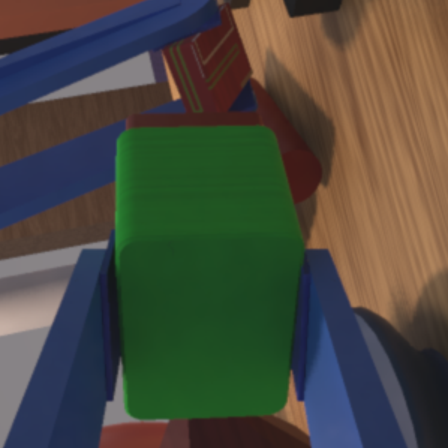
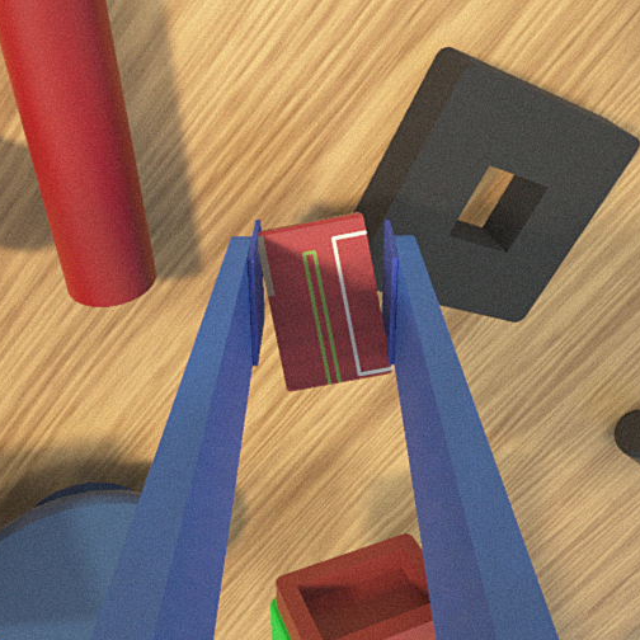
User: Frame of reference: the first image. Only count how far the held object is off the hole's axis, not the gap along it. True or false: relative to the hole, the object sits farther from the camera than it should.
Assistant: True

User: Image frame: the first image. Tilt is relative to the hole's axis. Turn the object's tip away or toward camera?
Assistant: away

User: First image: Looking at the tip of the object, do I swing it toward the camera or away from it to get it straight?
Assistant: Away

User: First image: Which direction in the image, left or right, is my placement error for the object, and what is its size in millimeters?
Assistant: Right, 2.4 mm

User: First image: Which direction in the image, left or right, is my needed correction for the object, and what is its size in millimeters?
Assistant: Left, 2.4 mm

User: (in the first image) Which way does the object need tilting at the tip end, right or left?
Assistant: Right

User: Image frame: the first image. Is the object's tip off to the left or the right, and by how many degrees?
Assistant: The left, 21°
